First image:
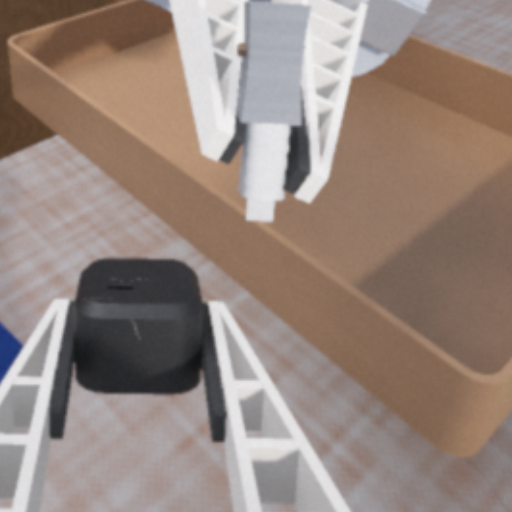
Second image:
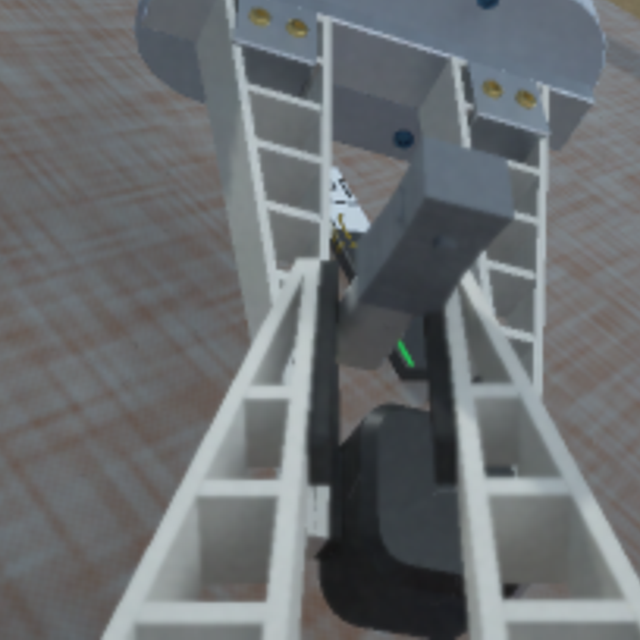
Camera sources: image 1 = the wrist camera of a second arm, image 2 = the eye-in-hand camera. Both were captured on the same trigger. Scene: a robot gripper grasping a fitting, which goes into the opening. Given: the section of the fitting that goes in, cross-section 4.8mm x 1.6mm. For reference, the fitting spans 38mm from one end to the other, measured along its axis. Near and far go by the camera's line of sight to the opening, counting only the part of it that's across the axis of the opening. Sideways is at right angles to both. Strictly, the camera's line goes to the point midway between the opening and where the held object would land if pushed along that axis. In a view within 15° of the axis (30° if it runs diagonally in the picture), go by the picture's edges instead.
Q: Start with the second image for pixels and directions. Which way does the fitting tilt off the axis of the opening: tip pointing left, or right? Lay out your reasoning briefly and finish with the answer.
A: Tip at (342, 359)
30 mm back along its center line: (436, 221)
If it were straight, that would be at (447, 225)
The difference has a component of 10.0 px left
At about 9.35 px/mm, that's 10.0 / 9.35 = 1.1 mm
Its rear end leans asin(1.1 / 30) = 2° that way, so its tip points right
So: right
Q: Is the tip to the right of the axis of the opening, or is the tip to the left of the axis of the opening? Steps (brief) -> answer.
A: Tip at (342, 359), opening at (468, 473)
Gap along the axis ≈ 14.6 mm
Pushed straight in, it lands at (300, 413)
Its miss has a component of 165.6 px left
Scale that way ≈ 7.95 px/mm
Offset = 165.6 / 7.95 = 20.8 mm
So: left
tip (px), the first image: (258, 219)
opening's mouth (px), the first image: (120, 286)
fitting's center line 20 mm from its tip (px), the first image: (267, 109)
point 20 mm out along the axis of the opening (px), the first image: (120, 182)
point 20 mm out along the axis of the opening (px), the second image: (540, 403)
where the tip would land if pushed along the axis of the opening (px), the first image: (255, 296)
